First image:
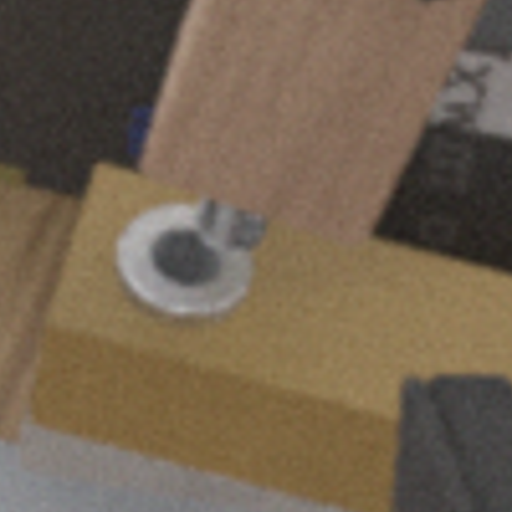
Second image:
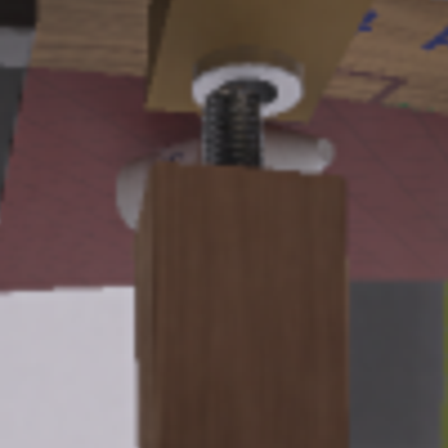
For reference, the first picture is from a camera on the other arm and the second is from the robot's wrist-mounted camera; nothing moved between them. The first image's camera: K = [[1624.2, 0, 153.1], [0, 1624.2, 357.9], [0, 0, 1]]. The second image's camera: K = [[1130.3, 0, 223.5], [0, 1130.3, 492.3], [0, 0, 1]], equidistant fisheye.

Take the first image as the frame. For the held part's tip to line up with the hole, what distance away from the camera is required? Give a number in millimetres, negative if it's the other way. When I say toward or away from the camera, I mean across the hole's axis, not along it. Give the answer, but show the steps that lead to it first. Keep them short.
The first image: leading end at (228, 227), hole at (187, 256)
The second image: leading end at (232, 101), hole at (247, 93)
Let g be the gap along the axis, d the offset away from the first image's camera, and s the offset to the right in the first image
s ≈ 4.4 mm
In the first image it looks 5.4 mm out along the axis: 0.63 g + 0.77 d - 0.01 s = 5.4
In the second image it looks 1.4 mm out along the axis: 0.88 g - 0.1 d - 0.47 s = 1.4
Solving: g = 4.3 mm, d = 3.5 mm
=> -3.5
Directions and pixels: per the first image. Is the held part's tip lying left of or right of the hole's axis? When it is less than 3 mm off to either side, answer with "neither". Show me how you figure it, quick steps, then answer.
Leading end at (228, 227), hole at (187, 256)
Gap along the axis ≈ 4.3 mm
Pushed straight in, it lands at (222, 246)
Its miss has a component of 31.1 px right
Scale that way ≈ 7.14 px/mm
Offset = 31.1 / 7.14 = 4.4 mm
=> right
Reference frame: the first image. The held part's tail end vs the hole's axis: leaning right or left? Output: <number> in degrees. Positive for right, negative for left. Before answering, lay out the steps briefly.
Leading end at (228, 227)
30 mm back along its center line: (293, 80)
If it were straight, that would be at (275, 75)
The difference has a component of 19.2 px right
At about 8.1 px/mm, that's 19.2 / 8.1 = 2.4 mm
Its tail end leans asin(2.4 / 30) = 5° that way, so its leading end points left
=> 5
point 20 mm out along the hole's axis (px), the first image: (213, 161)
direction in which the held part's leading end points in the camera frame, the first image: [-0.23, 0.54, 0.81]
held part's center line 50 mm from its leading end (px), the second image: (237, 387)
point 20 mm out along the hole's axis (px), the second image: (248, 199)
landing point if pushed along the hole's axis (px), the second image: (232, 79)
